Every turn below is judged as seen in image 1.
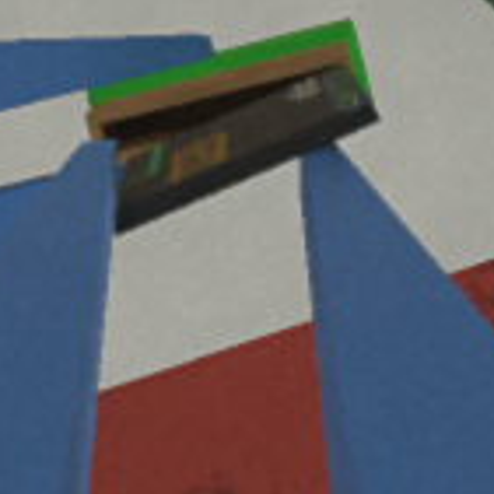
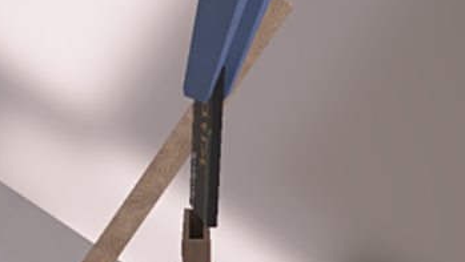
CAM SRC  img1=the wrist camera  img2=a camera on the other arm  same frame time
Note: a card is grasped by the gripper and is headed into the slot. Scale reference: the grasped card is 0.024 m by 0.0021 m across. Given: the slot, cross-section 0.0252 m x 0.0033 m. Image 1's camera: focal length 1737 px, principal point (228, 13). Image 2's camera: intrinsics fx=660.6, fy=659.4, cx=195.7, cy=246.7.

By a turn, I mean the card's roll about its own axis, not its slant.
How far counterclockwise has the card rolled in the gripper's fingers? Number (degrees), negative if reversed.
+24
